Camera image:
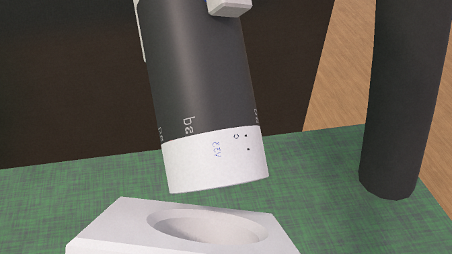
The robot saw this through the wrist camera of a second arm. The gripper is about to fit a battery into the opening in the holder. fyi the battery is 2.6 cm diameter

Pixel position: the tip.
(218, 185)

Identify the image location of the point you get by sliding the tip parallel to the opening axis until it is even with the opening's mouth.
(214, 219)

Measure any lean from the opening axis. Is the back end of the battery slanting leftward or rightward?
It slants leftward.

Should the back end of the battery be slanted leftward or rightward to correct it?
It should be slanted rightward.

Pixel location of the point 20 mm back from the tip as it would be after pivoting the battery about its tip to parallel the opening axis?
(227, 108)

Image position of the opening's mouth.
(206, 224)

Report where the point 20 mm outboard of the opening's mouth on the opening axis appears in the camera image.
(215, 145)

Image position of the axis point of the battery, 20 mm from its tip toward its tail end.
(204, 110)

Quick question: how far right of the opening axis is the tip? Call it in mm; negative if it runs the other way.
2.0

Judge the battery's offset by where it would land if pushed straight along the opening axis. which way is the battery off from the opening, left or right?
right

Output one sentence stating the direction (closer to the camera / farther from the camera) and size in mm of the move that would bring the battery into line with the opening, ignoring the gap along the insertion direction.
Move it 5.7 mm closer to the camera.

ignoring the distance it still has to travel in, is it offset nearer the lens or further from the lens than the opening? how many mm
further from the lens, 5.7 mm

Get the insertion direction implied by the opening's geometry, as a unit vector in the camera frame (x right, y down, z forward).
[-0.09, 0.99, 0.14]

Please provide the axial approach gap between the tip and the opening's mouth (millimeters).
9.2

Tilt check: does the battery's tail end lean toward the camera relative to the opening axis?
No

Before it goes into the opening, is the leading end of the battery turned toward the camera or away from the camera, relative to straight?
toward

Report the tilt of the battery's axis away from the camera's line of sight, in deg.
87

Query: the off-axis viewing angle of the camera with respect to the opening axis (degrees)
75

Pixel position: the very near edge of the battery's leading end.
(216, 188)

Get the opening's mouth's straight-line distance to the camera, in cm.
9.9 cm

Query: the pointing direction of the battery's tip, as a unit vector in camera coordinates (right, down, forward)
[0.18, 0.98, -0.02]
